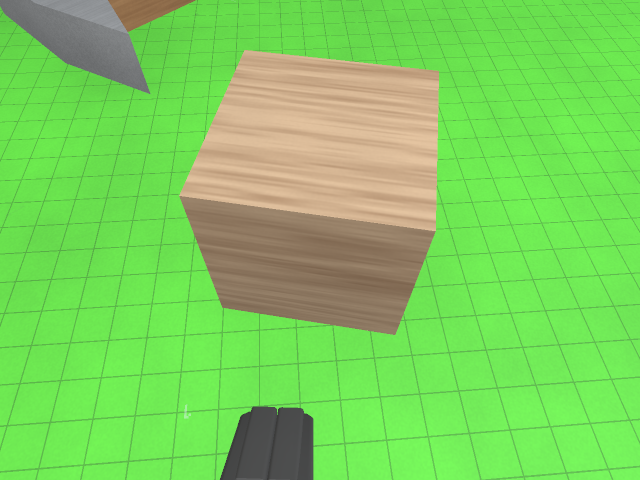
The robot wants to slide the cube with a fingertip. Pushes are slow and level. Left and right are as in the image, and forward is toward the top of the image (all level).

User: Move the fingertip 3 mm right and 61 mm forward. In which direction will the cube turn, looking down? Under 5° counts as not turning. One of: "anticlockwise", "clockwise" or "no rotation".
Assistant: clockwise

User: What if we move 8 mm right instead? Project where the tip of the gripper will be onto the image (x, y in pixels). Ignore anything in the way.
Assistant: (309, 418)

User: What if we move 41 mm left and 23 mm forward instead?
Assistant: (135, 331)
